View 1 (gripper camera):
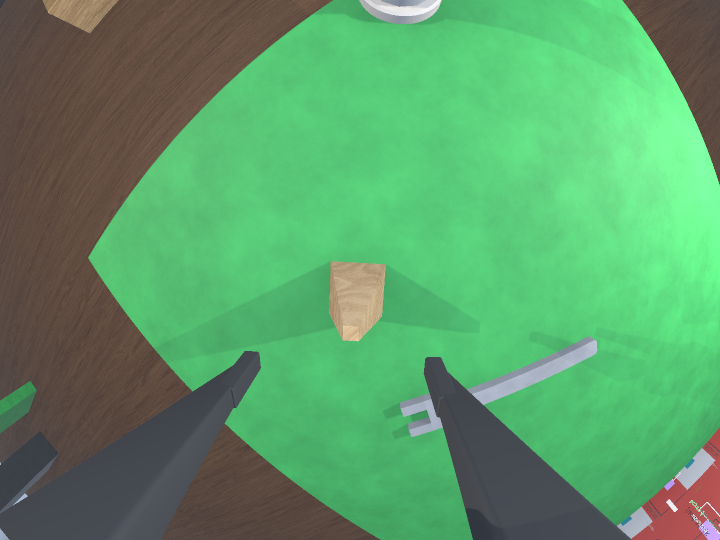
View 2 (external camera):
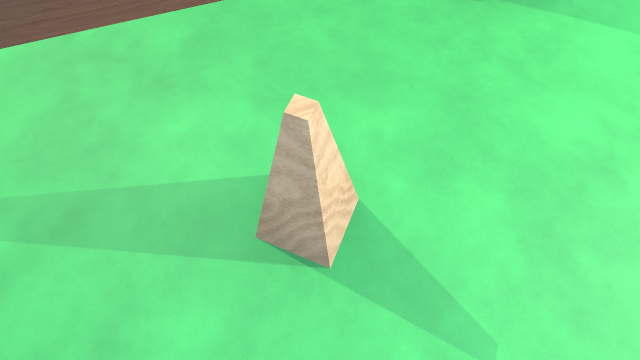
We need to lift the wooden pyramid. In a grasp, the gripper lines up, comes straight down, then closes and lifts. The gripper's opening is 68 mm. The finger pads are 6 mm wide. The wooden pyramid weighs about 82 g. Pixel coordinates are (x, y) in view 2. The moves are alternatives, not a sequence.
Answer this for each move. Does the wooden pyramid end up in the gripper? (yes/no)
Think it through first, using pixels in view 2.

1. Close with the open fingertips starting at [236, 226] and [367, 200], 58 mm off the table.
Way in: clear.
The fingers overlap it by 13 mm from their tips.
They meet a corner or a slope.
That's too steep for friction to hold.
Answer: no

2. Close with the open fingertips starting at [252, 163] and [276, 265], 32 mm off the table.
Way in: clear.
The fingers overlap it by 16 mm from their tips.
They only catch its edge, so the first finger pushes it aside.
Answer: no

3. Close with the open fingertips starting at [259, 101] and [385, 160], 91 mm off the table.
Way in: clear.
The fingers overlap it by 21 mm from their tips.
Width at the pads: 20 mm
Once gripped, the pads press on it about 10° from head-on.
Weight: about 82 g
Center of mass: [307, 194], 8 mm horizontally from the middle of where it's gripped
The pads can hold that.
Answer: yes

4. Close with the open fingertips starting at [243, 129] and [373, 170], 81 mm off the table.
Way in: clear.
The fingers overlap it by 33 mm from their tips.
Width at the pads: 22 mm
Once gripped, the pads press on it about 10° from head-on.
Weight: about 82 g
Center of mass: [307, 194], 2 mm horizontally from the middle of where it's gripped
The pads can hold that.
Answer: yes

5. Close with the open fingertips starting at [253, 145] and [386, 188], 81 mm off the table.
Way in: clear.
The fingers overlap it by 33 mm from their tips.
Width at the pads: 23 mm
Once gripped, the pads press on it about 10° from head-on.
Weight: about 82 g
Center of mass: [307, 194], 5 mm horizontally from the middle of where it's gripped
The pads can hold that.
Answer: yes
